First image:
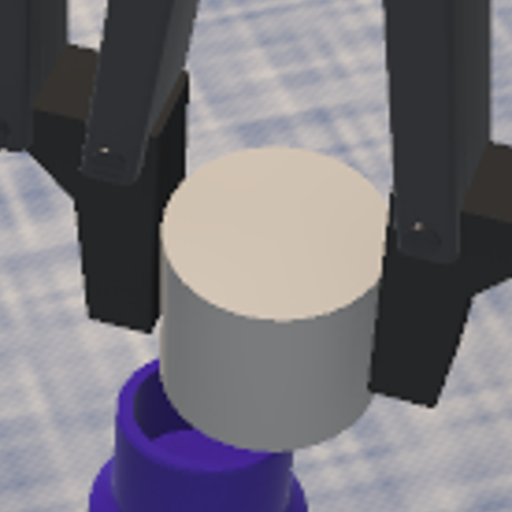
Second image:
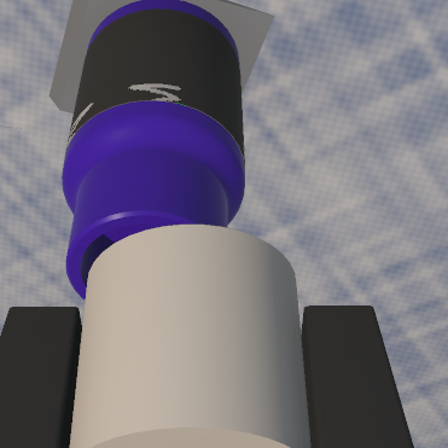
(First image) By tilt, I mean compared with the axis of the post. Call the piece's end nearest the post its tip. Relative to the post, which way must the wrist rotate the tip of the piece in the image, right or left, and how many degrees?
Left, 2 degrees
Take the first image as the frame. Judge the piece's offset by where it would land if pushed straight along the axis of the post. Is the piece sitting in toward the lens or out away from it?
out
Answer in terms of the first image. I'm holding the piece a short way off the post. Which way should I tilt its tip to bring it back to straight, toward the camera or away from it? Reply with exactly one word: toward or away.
toward
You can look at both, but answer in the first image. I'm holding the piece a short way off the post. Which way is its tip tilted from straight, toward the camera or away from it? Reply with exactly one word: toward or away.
away
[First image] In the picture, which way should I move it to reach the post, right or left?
left
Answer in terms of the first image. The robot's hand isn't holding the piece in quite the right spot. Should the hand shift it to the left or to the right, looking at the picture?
It should shift it to the left.
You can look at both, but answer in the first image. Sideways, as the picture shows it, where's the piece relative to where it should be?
Too far right
